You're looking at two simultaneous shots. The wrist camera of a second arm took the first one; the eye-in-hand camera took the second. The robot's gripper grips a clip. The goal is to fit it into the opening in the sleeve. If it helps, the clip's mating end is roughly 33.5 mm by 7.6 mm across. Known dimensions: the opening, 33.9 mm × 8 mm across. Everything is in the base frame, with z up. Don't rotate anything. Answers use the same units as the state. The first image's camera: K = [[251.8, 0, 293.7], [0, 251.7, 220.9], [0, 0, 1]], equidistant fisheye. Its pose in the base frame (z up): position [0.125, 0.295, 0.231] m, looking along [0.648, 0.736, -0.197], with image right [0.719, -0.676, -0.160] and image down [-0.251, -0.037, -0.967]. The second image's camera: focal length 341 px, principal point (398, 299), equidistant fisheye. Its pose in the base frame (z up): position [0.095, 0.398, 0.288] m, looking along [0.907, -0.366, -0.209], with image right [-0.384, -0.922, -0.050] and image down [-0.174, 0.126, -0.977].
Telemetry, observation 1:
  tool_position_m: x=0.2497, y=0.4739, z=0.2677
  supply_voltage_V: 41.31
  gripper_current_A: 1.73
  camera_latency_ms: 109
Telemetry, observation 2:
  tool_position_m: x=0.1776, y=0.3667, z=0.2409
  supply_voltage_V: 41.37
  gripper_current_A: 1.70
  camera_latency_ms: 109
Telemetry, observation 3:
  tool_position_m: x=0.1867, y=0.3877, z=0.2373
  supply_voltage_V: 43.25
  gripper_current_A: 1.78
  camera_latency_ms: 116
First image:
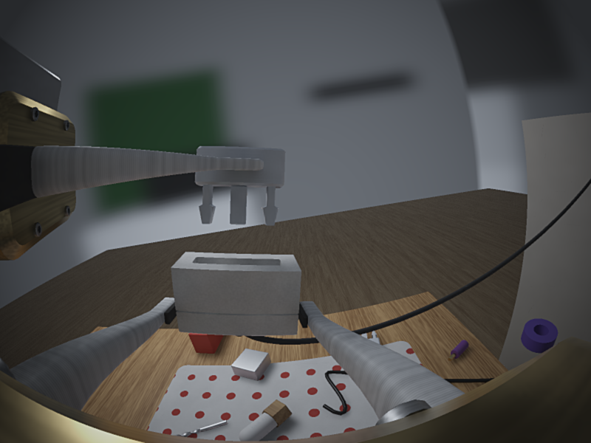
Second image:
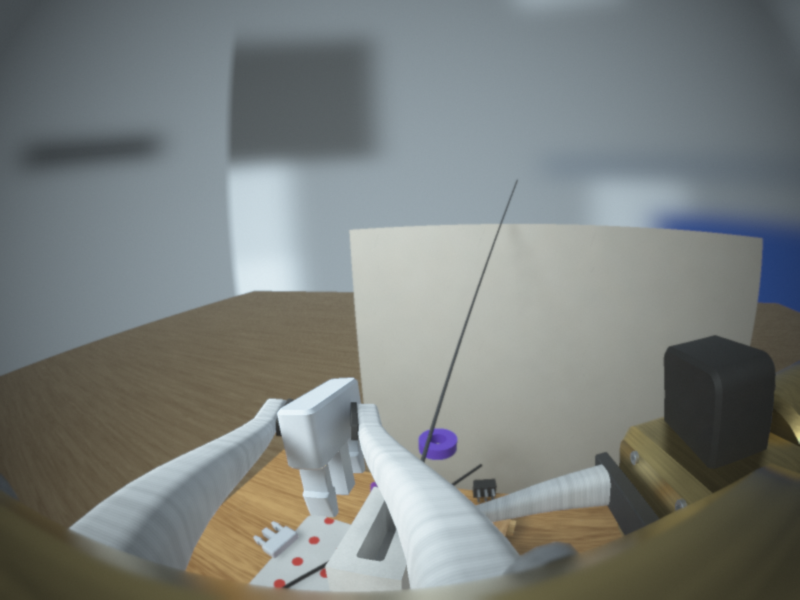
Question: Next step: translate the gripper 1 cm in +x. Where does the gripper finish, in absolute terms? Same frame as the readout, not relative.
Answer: x=0.1967, y=0.3877, z=0.2373
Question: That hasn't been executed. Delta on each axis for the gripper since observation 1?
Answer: x=-0.0630, y=-0.0862, z=-0.0304
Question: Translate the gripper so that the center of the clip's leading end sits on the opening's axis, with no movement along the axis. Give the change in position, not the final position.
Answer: x=-0.0071, y=-0.0113, z=0.0001
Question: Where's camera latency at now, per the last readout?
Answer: 116 ms
